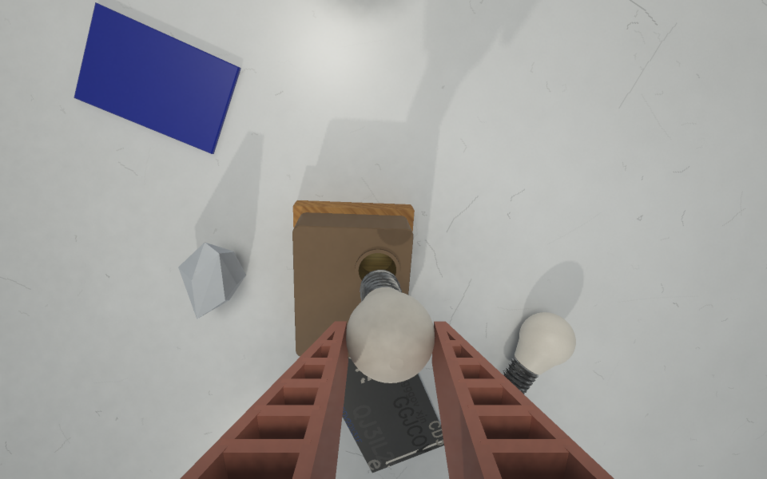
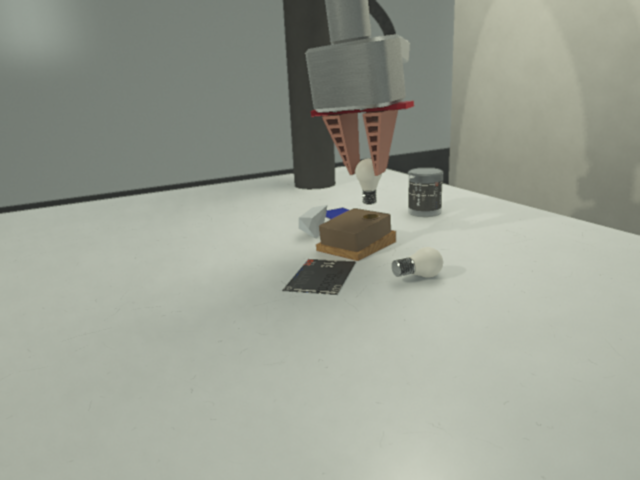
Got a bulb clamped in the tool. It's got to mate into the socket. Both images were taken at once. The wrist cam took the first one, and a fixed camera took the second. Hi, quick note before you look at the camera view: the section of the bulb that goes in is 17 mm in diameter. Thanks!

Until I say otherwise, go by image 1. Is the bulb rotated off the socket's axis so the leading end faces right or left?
Left
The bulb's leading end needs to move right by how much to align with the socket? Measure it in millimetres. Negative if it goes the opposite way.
0
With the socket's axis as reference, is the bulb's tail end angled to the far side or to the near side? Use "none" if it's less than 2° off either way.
none
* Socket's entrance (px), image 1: (377, 270)
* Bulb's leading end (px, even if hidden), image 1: (379, 286)
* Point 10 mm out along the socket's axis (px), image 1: (378, 280)
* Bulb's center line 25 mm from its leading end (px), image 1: (386, 318)
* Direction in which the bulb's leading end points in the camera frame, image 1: [-0.11, -0.34, 0.93]
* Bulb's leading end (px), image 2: (369, 202)
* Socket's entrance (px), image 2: (370, 216)
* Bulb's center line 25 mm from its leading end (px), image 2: (369, 181)
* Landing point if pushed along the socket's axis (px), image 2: (370, 216)
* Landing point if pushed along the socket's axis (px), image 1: (377, 270)
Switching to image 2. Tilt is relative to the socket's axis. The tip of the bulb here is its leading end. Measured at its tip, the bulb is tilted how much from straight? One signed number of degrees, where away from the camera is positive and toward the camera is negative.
+2°
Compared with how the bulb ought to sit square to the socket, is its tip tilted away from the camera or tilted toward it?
Away from the camera
